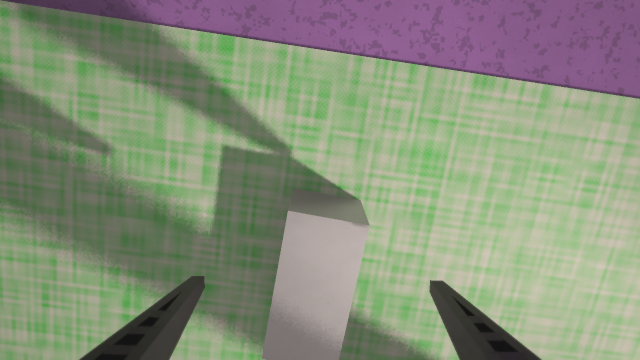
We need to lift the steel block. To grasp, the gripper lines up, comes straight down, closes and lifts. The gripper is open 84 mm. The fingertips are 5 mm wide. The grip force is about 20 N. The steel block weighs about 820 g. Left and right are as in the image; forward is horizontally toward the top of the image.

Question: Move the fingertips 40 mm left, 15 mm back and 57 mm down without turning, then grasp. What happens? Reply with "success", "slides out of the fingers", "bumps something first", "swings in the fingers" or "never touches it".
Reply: bumps something first

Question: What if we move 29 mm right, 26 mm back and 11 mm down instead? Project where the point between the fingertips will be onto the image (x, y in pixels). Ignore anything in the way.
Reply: [386, 328]

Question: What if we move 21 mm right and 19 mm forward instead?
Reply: [374, 236]

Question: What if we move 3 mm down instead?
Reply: [317, 280]

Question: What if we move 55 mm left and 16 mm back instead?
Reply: [173, 320]

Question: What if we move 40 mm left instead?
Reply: [209, 283]

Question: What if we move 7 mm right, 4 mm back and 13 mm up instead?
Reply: [338, 313]
